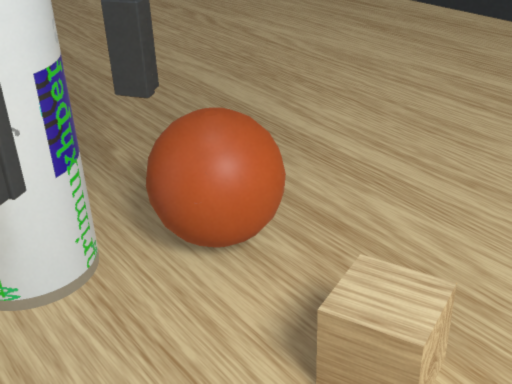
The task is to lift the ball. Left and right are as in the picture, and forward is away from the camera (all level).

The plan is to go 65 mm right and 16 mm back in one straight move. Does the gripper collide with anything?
No
